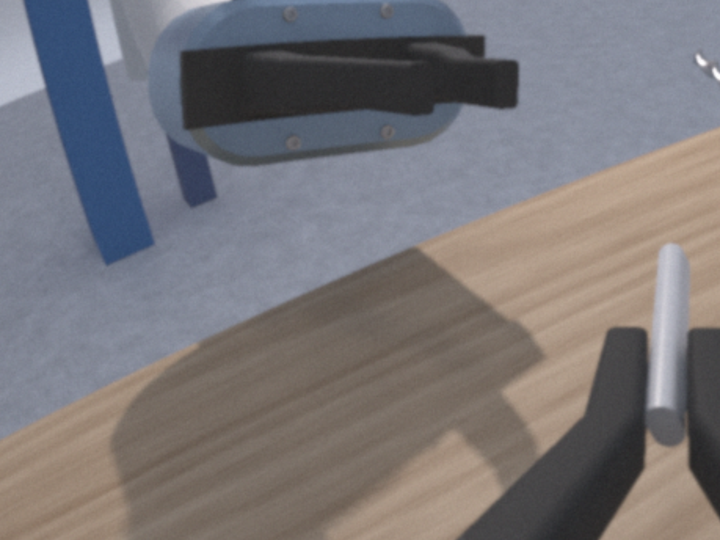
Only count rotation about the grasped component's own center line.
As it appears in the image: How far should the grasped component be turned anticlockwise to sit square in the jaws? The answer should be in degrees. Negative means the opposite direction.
-24
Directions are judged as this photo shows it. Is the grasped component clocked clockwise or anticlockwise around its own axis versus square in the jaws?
Anticlockwise
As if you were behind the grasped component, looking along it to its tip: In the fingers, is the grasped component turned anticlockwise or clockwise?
Anticlockwise
